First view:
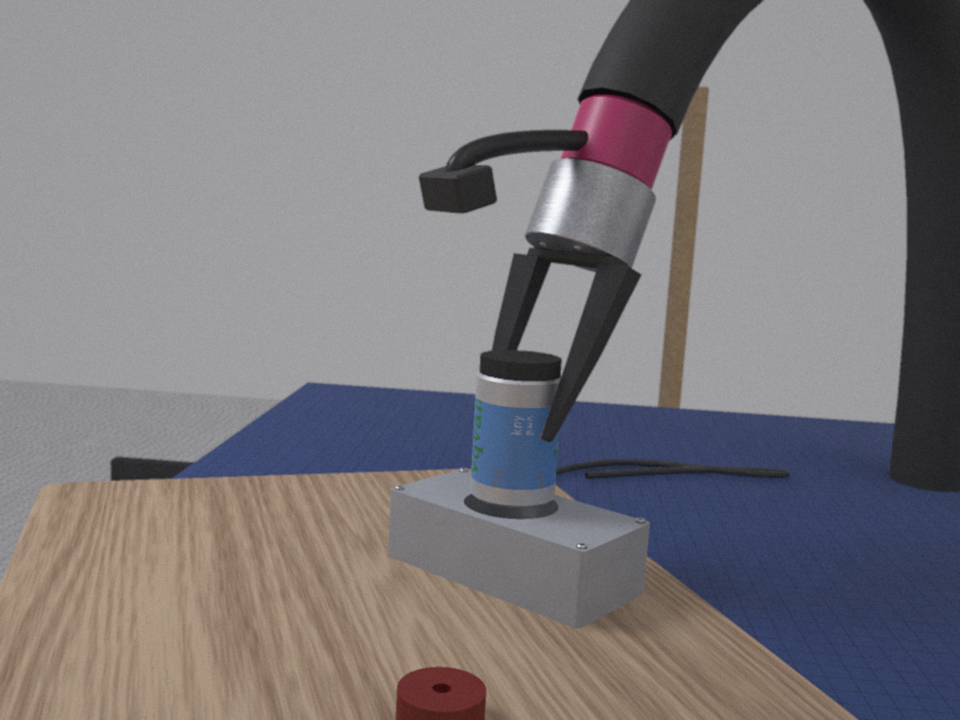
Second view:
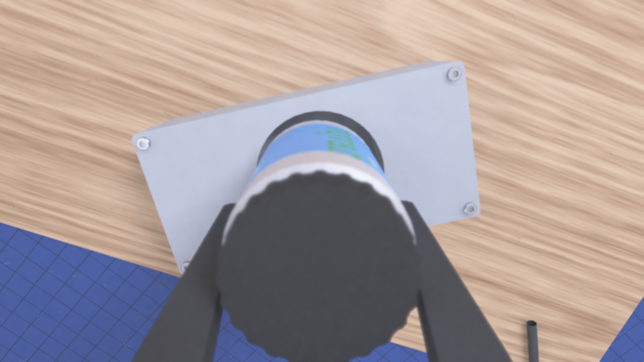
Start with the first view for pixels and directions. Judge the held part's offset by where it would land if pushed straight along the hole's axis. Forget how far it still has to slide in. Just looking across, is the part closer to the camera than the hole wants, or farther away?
closer
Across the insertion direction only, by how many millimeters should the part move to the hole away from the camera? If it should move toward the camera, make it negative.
+1 mm
